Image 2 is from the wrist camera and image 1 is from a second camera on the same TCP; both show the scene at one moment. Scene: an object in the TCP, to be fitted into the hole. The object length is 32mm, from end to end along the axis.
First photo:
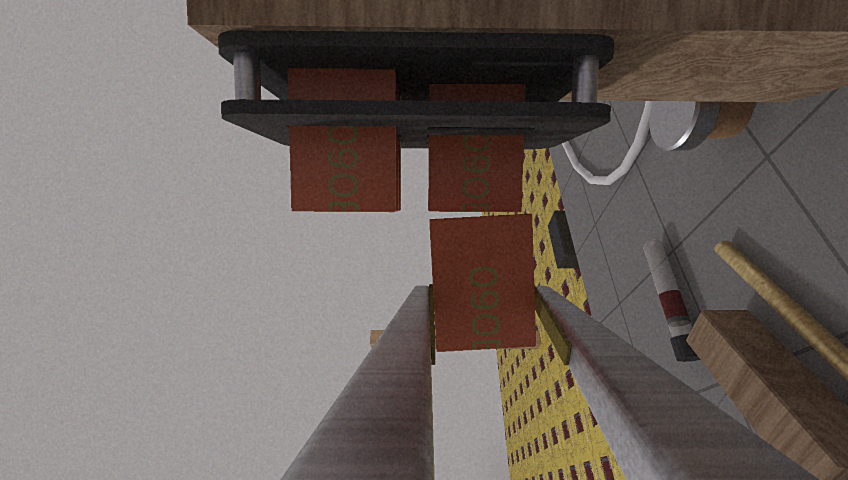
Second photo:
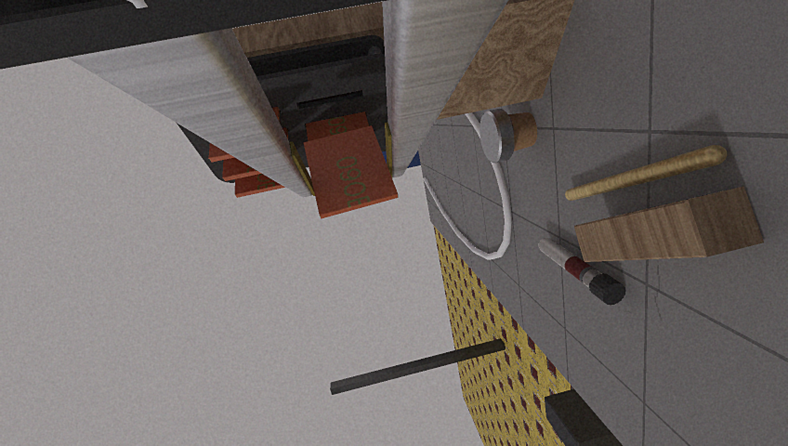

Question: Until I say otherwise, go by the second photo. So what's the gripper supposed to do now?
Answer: Swing the object's tail end 4° to the left, pivoting on its leading end. Then guide it straight in.
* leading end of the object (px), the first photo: (480, 216)
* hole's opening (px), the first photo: (481, 128)
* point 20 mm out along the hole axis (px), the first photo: (480, 215)
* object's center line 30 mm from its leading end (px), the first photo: (485, 340)
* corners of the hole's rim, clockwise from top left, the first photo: (428, 127), (537, 128), (533, 130), (428, 129)
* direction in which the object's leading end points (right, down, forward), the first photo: [-0.06, -0.99, -0.09]
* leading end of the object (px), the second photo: (338, 135)
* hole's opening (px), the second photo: (330, 100)
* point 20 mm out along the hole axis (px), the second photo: (338, 135)
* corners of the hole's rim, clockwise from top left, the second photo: (297, 103), (362, 90), (363, 96), (299, 109)
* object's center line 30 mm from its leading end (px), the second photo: (358, 201)
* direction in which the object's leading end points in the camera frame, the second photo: [-0.29, -0.79, 0.54]
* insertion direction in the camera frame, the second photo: [-0.23, -0.81, 0.54]
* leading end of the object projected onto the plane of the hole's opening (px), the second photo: (331, 100)
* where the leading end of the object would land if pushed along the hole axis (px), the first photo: (481, 128)
